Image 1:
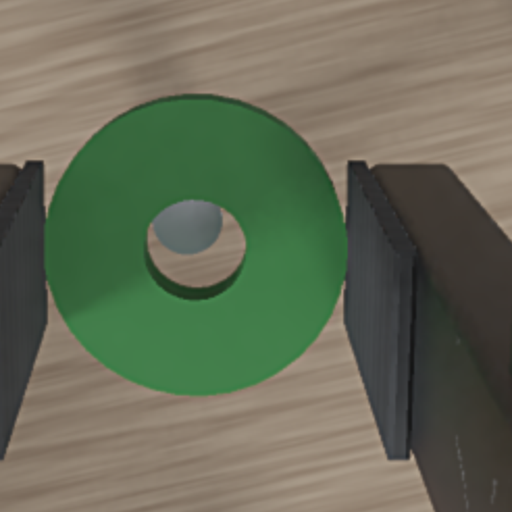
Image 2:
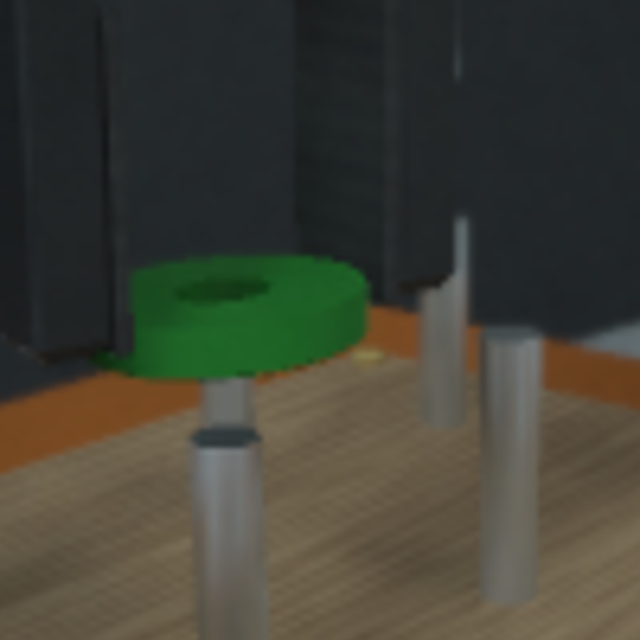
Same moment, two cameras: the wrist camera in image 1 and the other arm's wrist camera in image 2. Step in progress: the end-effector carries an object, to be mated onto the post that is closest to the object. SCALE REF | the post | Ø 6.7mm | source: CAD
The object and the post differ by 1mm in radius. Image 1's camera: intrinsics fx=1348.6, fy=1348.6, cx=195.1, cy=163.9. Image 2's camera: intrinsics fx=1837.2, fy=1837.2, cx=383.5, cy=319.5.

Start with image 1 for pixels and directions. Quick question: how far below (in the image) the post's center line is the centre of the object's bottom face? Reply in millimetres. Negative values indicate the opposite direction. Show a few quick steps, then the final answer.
Leading end at (196, 238), post at (187, 220)
Gap along the axis ≈ 9.0 mm
Pushed straight on, it lands at (196, 215)
Its miss has a component of 5.5 px toward the top of the picture
Scale that way ≈ 10.33 px/mm
Offset = 5.5 / 10.33 = 0.5 mm
Final answer: -0.5
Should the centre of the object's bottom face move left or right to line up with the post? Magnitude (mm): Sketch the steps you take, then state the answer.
Leading end at (196, 238), post at (187, 220)
Gap along the axis ≈ 9.0 mm
Pushed straight on, it lands at (196, 215)
Its miss has a component of 9.3 px right
Scale that way ≈ 10.61 px/mm
Offset = 9.3 / 10.61 = 0.9 mm
Final answer: Left, 0.9 mm
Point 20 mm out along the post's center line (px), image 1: (186, 279)
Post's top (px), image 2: (224, 437)
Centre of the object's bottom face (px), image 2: (226, 338)
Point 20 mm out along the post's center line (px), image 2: (215, 220)
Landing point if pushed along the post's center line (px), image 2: (229, 433)
